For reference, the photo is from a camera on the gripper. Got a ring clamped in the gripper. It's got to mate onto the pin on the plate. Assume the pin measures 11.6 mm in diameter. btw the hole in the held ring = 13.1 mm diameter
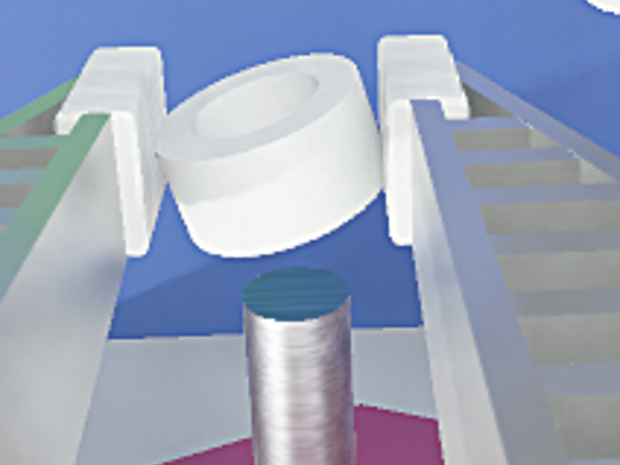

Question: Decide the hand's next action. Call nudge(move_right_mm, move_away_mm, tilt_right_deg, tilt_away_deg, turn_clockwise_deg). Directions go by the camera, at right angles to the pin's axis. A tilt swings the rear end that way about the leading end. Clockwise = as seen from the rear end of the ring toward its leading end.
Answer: nudge(0.0, 4.9, 16, 1, 0)
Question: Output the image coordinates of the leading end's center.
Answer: (290, 196)
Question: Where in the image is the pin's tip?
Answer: (295, 293)
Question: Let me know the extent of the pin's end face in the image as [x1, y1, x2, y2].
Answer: [242, 266, 348, 322]
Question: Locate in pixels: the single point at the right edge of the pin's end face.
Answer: (349, 289)
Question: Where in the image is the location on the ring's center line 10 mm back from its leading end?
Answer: (256, 109)
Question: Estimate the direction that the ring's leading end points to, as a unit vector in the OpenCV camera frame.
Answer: [0.31, 0.88, 0.35]
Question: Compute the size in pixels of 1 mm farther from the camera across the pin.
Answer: 4.8
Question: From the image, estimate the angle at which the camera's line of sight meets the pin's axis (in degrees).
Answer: 60
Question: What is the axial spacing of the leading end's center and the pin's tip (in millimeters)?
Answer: 13.8
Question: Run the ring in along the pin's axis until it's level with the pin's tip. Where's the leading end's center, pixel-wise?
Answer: (297, 317)
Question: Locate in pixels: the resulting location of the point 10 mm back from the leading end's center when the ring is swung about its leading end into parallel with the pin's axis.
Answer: (285, 103)
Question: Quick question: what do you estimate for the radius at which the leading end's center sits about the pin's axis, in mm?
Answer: 4.9
